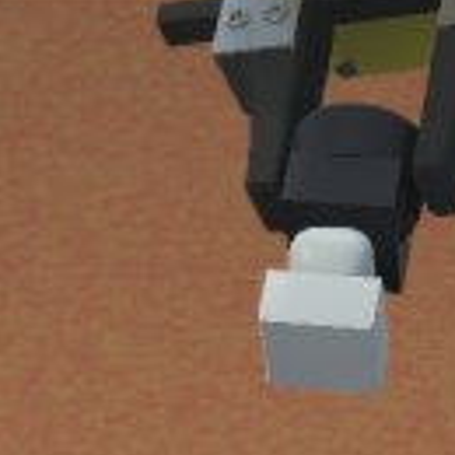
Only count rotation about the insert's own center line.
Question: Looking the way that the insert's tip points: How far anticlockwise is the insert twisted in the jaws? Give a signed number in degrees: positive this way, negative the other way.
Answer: 14
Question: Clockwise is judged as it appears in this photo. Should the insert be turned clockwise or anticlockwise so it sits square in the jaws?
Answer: Anticlockwise
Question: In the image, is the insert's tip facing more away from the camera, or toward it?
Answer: Toward
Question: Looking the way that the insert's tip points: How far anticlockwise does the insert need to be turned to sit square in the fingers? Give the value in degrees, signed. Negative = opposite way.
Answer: -14
